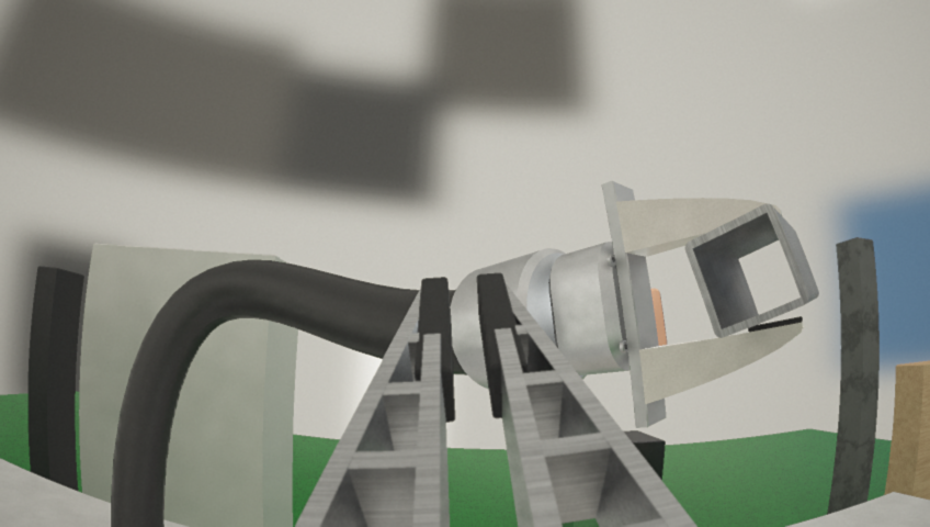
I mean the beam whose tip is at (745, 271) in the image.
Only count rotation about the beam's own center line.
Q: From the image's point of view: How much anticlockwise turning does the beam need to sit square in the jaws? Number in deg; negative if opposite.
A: -10
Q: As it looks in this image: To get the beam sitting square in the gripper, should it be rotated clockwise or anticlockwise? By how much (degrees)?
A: 10 deg clockwise
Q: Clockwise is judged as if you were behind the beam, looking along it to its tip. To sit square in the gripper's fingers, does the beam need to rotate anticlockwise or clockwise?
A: Anticlockwise
